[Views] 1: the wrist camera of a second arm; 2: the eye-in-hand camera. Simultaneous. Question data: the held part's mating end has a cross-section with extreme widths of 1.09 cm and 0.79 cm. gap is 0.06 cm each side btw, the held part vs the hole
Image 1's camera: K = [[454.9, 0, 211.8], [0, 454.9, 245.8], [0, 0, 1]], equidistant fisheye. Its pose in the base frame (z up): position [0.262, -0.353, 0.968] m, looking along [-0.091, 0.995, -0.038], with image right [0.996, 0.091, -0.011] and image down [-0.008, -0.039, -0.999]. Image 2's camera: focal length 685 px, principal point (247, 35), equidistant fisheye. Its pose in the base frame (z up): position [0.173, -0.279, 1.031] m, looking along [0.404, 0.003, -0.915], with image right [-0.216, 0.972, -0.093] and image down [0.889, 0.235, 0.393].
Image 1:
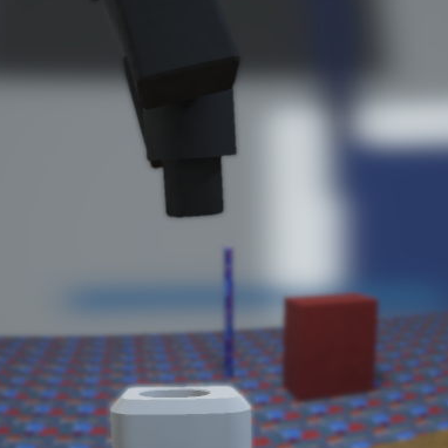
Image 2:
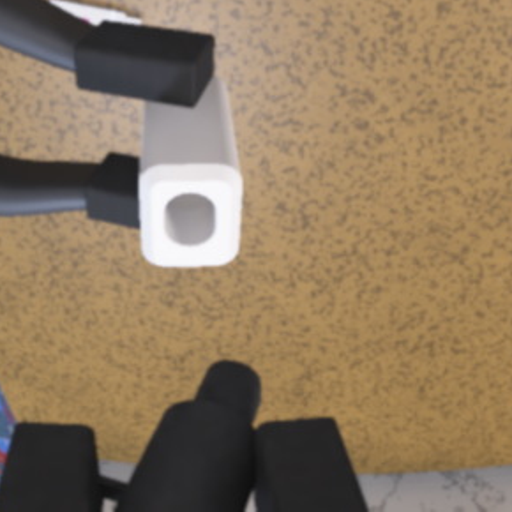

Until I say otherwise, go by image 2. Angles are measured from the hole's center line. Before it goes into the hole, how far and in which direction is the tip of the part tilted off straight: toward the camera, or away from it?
6° away from the camera
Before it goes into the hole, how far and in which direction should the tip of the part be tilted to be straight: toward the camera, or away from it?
6° toward the camera
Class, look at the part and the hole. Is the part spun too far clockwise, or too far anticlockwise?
anticlockwise
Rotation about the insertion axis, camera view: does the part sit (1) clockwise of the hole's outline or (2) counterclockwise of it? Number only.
2
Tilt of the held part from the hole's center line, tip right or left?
right
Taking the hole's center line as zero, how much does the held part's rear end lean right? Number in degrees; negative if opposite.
-21
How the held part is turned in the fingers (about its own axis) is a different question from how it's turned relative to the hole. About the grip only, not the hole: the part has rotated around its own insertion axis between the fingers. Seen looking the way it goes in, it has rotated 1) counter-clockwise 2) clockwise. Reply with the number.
1
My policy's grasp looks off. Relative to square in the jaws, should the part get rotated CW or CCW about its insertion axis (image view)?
CW
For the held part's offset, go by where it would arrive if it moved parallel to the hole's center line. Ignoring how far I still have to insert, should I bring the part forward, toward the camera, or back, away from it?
I should bring it forward.
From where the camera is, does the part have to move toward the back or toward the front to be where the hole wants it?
front
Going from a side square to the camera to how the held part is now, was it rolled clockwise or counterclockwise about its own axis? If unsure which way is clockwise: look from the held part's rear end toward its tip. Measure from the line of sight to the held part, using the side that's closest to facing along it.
counterclockwise
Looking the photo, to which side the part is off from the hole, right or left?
Right
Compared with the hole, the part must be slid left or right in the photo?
Left
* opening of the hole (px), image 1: (174, 392)
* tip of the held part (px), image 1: (195, 213)
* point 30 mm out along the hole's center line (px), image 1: (171, 217)
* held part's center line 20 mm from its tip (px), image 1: (188, 105)
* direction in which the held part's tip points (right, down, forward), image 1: [0.05, 0.97, 0.22]
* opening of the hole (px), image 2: (190, 220)
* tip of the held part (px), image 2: (234, 384)
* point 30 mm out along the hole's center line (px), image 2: (198, 357)
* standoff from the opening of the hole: 31.9 mm
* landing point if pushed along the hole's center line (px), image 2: (218, 239)
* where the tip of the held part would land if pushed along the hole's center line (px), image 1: (198, 387)
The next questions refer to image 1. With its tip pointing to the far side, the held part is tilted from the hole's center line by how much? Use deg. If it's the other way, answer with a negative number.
22
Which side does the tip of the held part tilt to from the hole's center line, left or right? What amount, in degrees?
right, 3°
